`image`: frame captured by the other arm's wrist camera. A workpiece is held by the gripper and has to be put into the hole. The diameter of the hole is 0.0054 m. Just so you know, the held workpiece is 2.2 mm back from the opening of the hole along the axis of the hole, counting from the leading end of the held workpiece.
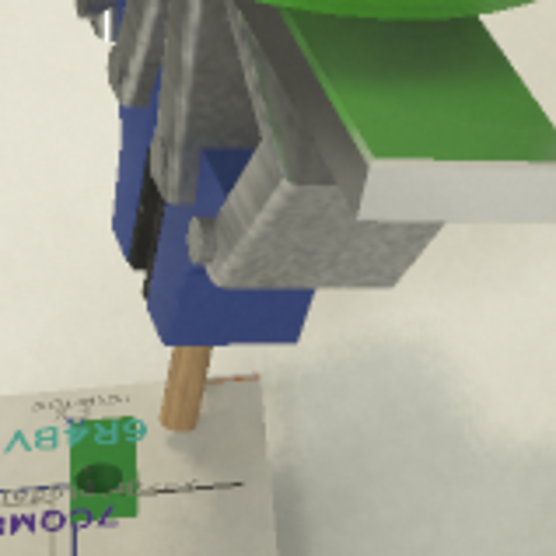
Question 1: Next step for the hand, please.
Tilt the workpiece's upper end 15° to the left, pivoting on its tip. Move the workpiece 9.7 mm to the left and 5.7 mm toward the viewer. Then push it straight in.
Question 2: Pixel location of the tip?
(178, 421)
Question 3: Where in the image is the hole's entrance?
(98, 478)
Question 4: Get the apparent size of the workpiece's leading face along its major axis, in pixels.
38 px
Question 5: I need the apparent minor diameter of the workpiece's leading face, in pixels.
22 px
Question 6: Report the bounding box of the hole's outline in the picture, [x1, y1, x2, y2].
[75, 463, 122, 493]
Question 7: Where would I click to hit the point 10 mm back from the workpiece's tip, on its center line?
(192, 349)
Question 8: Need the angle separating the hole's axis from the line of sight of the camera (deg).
51°
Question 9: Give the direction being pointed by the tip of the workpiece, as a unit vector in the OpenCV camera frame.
[-0.22, 0.77, 0.59]
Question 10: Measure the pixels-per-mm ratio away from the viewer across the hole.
5.6
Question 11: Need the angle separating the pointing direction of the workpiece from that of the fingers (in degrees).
0°
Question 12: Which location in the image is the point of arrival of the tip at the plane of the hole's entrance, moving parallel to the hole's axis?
(180, 436)
